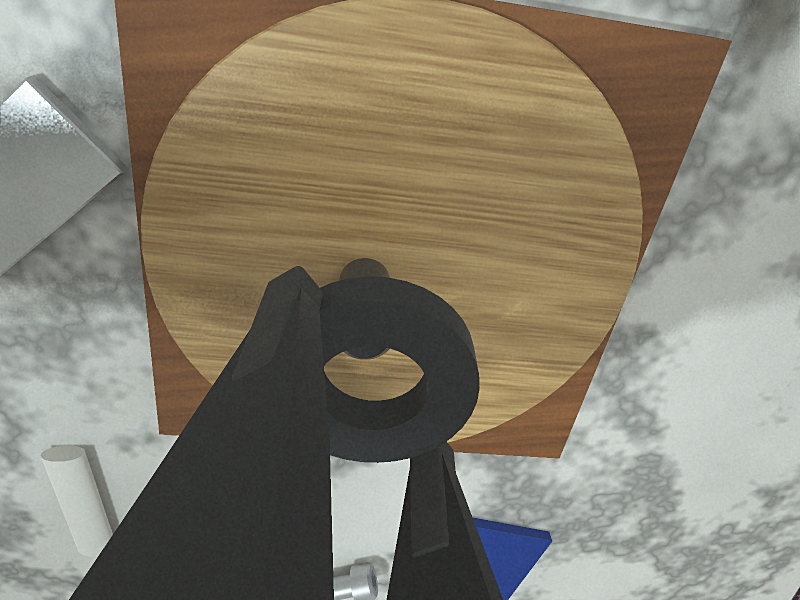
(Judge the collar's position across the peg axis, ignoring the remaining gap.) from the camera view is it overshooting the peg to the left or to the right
to the right
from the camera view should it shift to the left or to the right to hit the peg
to the left
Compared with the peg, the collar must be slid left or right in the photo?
Left
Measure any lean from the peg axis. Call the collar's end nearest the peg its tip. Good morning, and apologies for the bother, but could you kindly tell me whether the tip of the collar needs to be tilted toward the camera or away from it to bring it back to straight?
Away
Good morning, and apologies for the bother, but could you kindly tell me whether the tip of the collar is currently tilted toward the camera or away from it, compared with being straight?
Toward
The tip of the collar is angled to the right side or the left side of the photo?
It is angled to the right side.
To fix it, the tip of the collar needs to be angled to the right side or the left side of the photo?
It needs to be angled to the left side.
